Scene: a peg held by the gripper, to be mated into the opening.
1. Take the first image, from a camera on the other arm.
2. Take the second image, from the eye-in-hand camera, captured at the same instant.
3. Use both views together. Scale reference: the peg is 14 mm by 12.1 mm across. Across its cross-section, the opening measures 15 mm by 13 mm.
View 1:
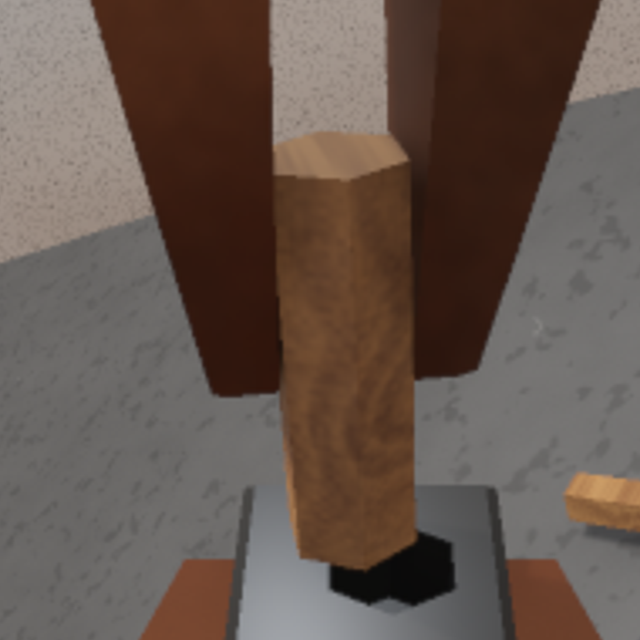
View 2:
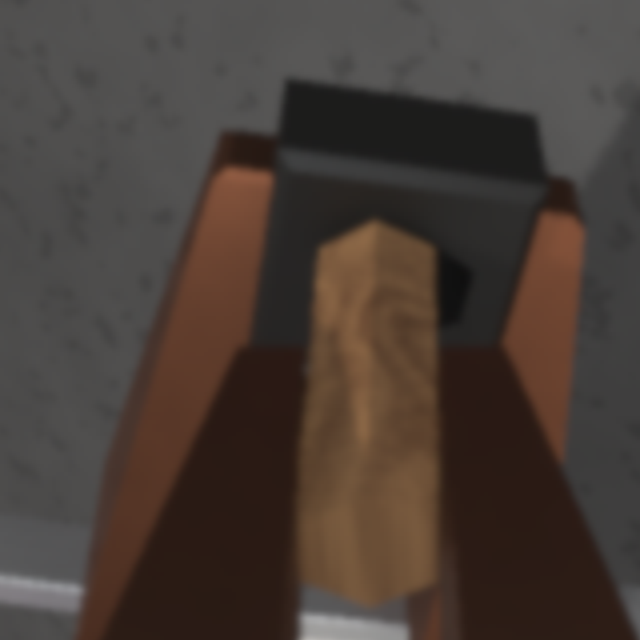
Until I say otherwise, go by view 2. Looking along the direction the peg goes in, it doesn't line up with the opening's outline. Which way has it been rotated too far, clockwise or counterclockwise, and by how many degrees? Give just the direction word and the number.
counterclockwise 12
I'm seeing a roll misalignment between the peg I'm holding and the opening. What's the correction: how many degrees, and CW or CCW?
12° CW
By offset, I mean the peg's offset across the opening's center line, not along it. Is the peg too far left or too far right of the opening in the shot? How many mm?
Left, 3.5 mm
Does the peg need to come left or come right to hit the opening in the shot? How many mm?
Right, 3.5 mm
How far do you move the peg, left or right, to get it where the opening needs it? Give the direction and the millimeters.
3.5 mm right
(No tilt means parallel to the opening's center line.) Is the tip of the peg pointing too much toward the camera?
No
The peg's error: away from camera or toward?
Toward the camera.
